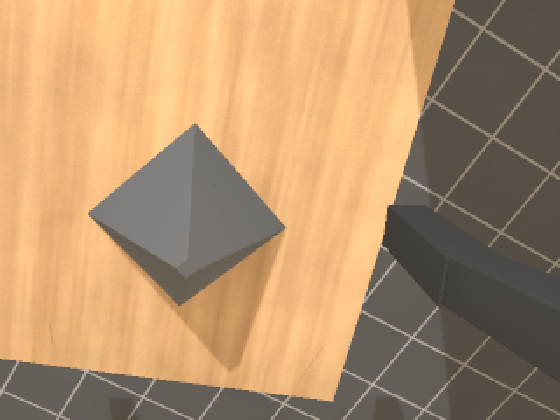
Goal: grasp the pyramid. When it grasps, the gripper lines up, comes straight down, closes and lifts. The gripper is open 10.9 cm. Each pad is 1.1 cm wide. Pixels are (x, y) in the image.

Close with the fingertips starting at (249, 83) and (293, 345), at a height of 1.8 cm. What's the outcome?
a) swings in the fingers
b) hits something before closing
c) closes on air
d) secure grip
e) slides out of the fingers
c
